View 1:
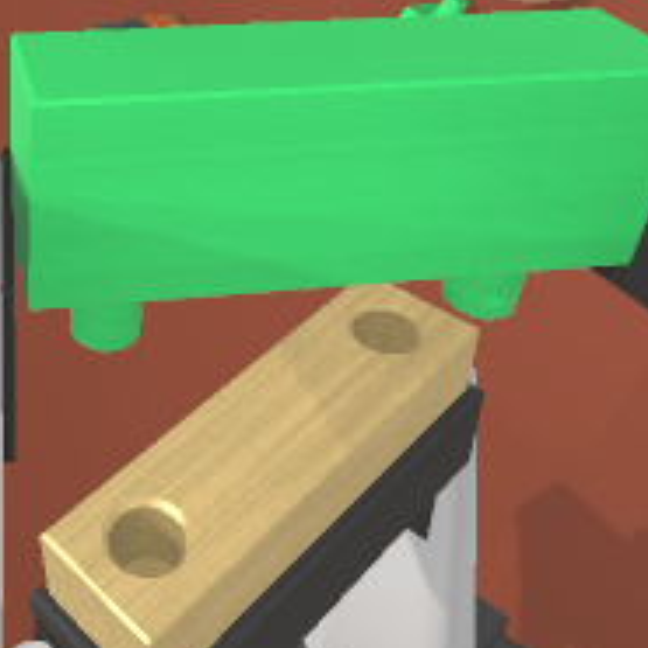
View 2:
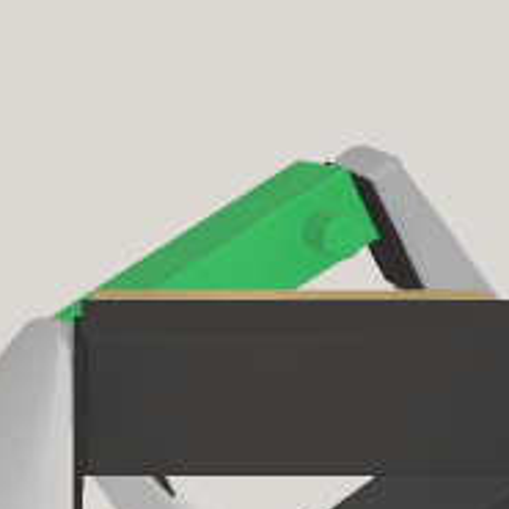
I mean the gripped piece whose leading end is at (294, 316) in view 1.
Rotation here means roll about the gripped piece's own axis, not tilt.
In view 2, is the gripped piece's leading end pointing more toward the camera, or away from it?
Toward
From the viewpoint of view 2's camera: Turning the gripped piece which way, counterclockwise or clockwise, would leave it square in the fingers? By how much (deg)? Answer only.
Counterclockwise, 6°
